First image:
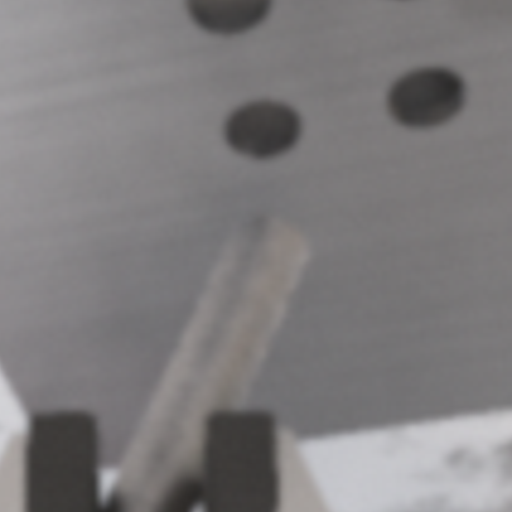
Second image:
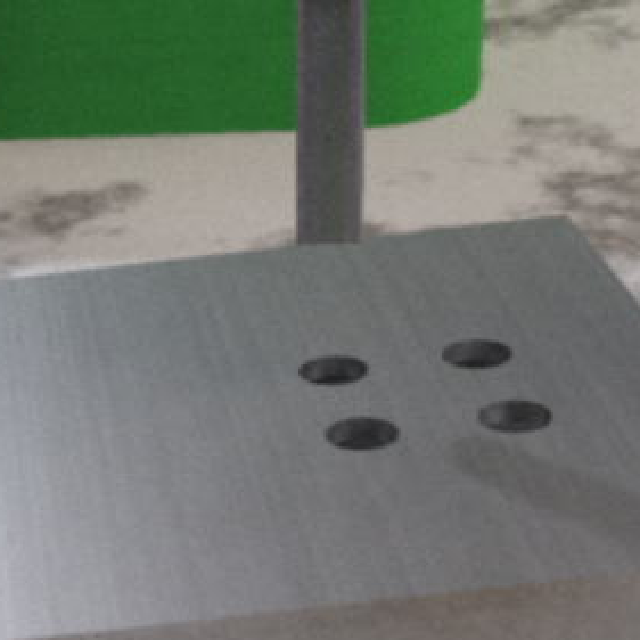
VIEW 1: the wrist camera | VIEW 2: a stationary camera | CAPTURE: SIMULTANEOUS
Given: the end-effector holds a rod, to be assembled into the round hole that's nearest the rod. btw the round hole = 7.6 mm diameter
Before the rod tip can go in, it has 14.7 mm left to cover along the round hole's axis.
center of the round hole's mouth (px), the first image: (263, 129)
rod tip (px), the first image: (270, 244)
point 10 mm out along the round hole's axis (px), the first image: (268, 205)
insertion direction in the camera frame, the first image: [0.00, -0.82, 0.57]
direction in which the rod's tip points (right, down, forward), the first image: [0.36, -0.77, 0.53]
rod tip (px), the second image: (329, 243)
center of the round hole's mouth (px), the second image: (333, 370)
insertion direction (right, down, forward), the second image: [0.11, 0.87, 0.49]
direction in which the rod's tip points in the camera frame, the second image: [0.02, 0.99, 0.15]
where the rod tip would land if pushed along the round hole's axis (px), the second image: (332, 370)
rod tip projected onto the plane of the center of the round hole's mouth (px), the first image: (263, 130)

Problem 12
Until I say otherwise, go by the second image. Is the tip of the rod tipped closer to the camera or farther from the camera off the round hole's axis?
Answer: closer

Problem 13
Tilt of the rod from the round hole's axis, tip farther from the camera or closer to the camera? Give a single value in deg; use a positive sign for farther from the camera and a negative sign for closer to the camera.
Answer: -21

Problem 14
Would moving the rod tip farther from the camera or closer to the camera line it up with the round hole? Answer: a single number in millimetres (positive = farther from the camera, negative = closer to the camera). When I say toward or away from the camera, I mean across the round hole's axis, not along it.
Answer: 0.0

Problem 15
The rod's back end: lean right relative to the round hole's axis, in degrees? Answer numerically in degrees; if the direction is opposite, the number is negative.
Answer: 2
